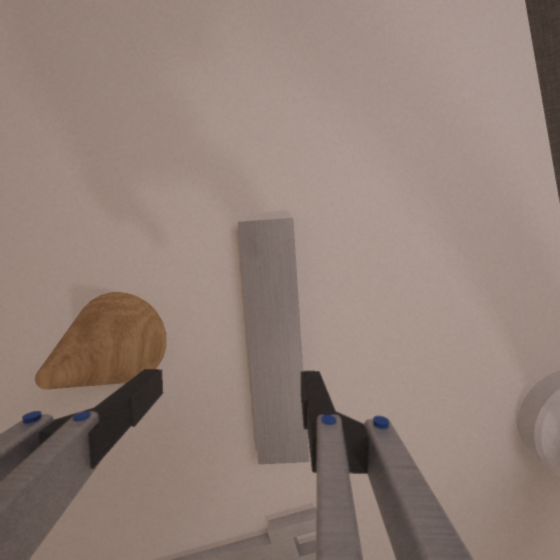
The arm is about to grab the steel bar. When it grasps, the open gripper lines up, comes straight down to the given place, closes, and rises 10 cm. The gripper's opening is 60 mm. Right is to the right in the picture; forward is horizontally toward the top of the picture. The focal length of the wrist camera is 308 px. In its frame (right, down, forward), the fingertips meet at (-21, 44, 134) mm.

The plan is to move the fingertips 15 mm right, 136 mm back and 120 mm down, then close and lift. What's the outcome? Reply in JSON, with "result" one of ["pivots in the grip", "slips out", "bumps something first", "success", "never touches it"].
{"result": "never touches it"}

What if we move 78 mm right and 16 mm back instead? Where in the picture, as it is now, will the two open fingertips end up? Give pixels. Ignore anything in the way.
(341, 418) and (481, 420)

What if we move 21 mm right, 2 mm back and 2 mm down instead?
(213, 383) and (349, 385)

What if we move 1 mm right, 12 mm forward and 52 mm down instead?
(198, 325) and (298, 325)

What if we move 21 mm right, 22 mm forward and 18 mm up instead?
(197, 345) and (360, 347)
